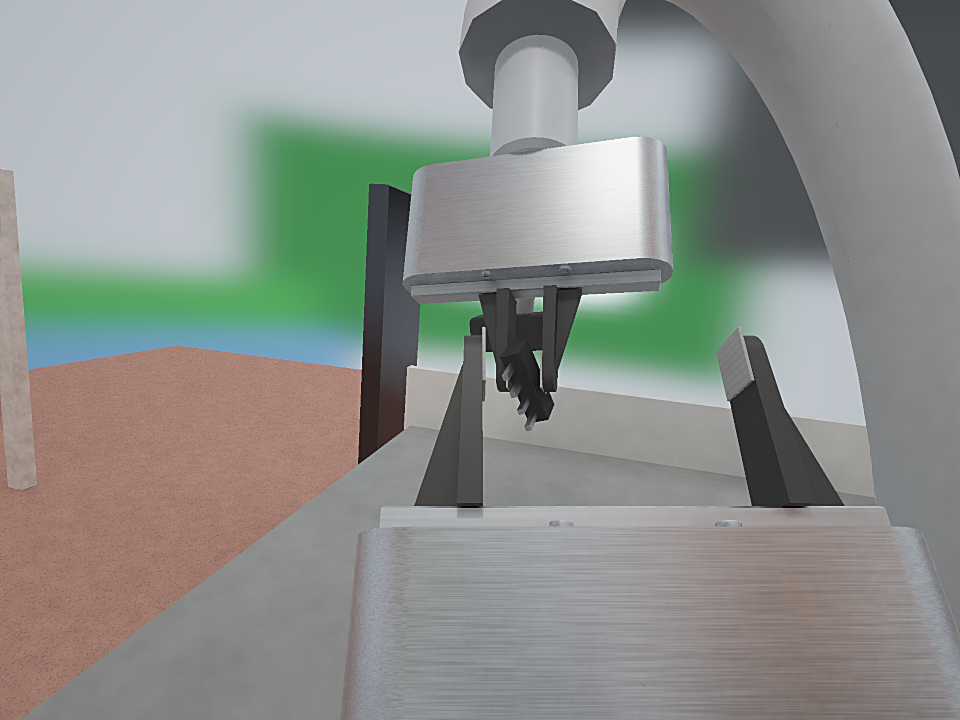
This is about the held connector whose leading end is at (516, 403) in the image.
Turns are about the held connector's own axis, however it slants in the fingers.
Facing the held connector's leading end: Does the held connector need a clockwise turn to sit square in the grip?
yes

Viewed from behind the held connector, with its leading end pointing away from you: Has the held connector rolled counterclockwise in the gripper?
no
